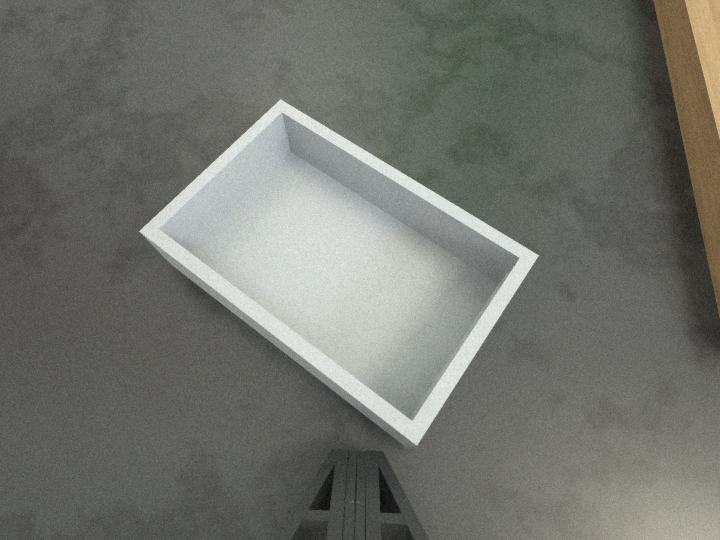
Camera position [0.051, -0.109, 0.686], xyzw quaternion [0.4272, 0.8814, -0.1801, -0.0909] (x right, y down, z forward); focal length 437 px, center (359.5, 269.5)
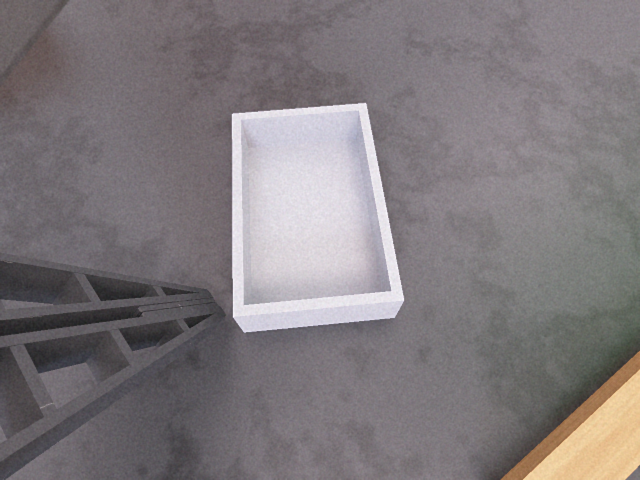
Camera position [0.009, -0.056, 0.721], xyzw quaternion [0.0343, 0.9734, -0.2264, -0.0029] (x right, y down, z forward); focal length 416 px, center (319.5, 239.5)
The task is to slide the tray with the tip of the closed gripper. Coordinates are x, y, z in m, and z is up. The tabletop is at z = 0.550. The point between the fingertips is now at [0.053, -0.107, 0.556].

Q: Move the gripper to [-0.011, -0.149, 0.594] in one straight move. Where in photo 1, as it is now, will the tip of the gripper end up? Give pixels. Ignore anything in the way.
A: [386, 153]

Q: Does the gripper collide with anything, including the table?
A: Yes.
